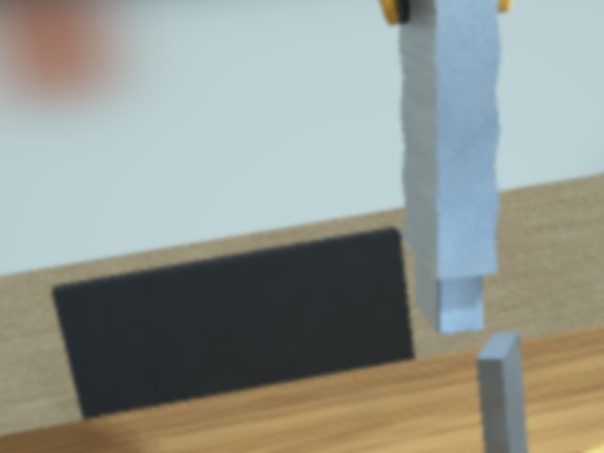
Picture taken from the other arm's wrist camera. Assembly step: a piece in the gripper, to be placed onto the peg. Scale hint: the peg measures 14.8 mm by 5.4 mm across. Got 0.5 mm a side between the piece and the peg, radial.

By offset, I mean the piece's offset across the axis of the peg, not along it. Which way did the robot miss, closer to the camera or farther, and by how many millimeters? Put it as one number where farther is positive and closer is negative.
+12.0 mm
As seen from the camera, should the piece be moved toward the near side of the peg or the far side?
near
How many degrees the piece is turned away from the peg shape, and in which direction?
33.6° counterclockwise
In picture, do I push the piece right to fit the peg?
Yes
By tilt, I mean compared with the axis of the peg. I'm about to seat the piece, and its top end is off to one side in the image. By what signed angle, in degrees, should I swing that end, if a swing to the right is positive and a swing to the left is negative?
-5.0°
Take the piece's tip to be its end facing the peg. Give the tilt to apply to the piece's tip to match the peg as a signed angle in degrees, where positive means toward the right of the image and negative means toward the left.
+5.0°
